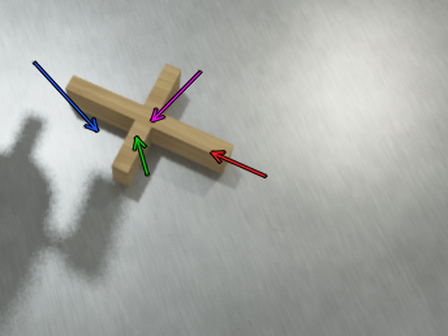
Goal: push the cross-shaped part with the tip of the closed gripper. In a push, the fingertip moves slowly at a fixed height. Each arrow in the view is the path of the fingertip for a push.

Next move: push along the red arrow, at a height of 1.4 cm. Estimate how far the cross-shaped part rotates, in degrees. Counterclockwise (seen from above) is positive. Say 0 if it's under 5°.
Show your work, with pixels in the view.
The push goes from (265, 176) to (212, 152).
In the view, it goes mostly left.
The center of mass is at (147, 124).
The push's line passes through the center of mass.
Pushing left, through the center of mass, slides it with almost no turn.
Answer: 0
